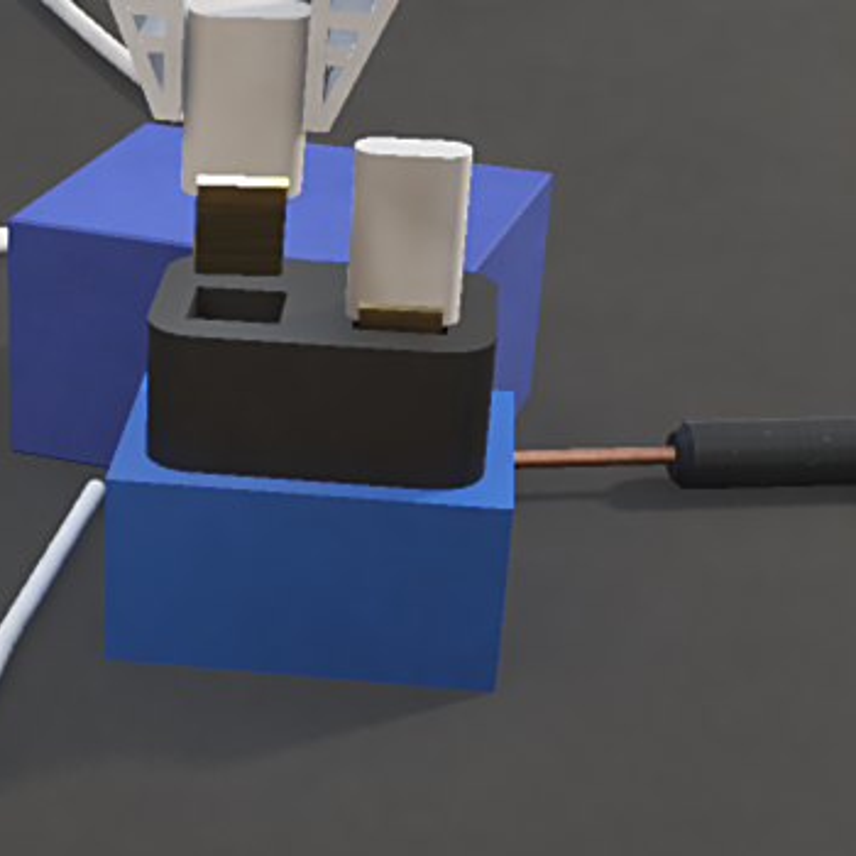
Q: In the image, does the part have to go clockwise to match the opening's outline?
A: Yes.

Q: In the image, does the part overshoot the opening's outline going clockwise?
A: No.

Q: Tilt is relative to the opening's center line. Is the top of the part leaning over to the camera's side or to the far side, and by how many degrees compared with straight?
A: To the camera's side, 4.9 degrees.

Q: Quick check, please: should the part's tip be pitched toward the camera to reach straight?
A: Yes

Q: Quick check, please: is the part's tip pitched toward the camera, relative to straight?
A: No

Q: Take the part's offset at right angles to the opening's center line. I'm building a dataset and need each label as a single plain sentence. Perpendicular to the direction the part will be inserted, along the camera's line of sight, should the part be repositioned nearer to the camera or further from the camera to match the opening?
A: It should be repositioned further from the camera.

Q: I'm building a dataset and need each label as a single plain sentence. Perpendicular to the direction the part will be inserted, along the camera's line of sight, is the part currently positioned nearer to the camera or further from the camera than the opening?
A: It is positioned nearer to the camera.

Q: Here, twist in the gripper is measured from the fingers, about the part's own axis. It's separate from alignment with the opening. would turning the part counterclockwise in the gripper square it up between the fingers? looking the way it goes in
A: no

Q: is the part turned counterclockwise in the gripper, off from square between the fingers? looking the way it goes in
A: yes

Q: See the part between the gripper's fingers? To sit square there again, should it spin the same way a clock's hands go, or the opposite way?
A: It should spin the same way as a clock's hands, by 7.7°.
